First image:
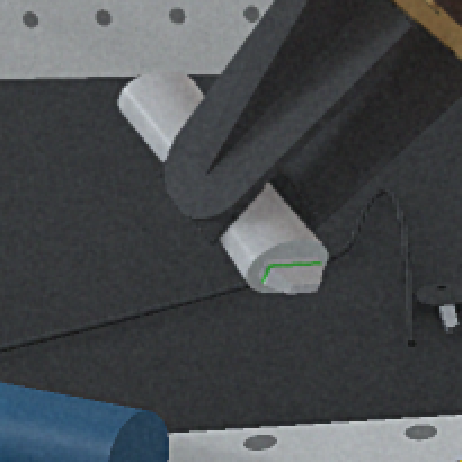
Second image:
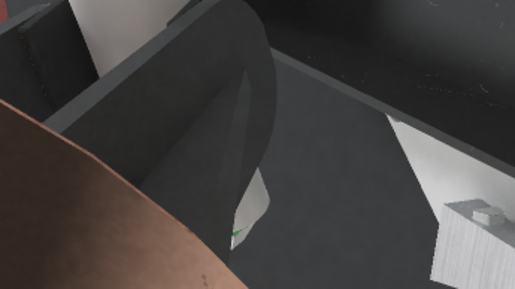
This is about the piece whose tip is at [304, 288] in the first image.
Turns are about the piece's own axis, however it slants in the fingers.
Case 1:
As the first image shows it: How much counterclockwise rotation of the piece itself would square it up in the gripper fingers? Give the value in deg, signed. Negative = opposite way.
-24
